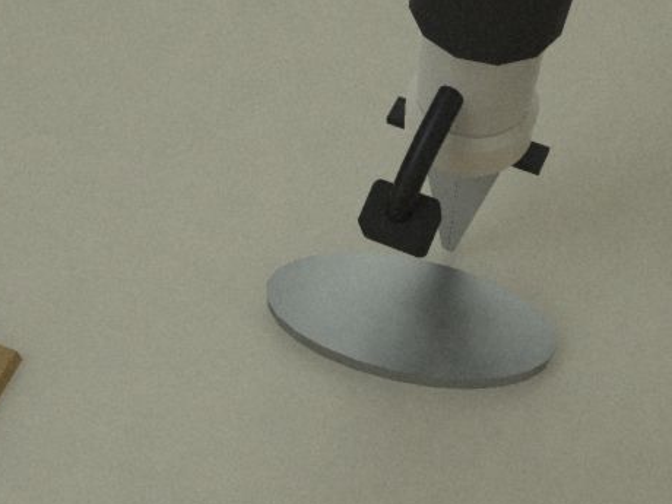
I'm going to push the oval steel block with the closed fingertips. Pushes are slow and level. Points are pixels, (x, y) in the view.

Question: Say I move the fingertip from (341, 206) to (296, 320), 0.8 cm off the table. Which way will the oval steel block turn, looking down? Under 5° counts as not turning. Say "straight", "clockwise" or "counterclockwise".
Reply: counterclockwise
